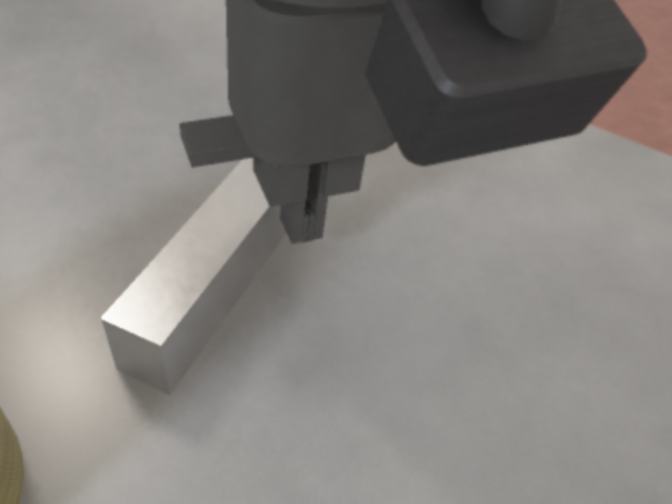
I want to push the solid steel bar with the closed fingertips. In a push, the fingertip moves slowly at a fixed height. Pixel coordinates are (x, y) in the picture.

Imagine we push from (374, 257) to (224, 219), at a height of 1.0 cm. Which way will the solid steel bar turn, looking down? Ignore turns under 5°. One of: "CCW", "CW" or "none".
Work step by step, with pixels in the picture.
In the picture, it goes mostly left.
The center of mass is at (222, 250). Projected to the push's height, it's at (222, 260).
The push's line passes above the center of mass.
Pushing left, above the center of mass, turns it counterclockwise.
Answer: CCW
